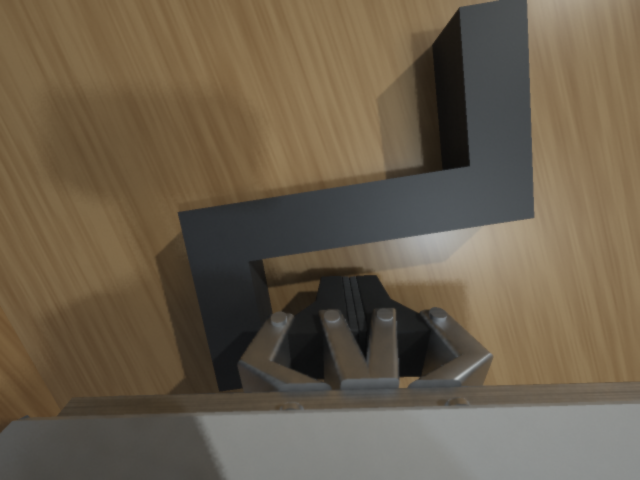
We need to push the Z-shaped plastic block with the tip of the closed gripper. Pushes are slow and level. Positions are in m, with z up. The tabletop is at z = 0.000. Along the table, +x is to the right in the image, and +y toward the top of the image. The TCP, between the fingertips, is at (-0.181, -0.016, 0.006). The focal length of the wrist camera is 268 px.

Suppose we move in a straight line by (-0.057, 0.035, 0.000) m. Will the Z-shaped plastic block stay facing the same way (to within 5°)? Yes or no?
No

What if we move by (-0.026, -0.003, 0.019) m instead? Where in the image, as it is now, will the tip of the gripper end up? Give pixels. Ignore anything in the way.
(273, 325)
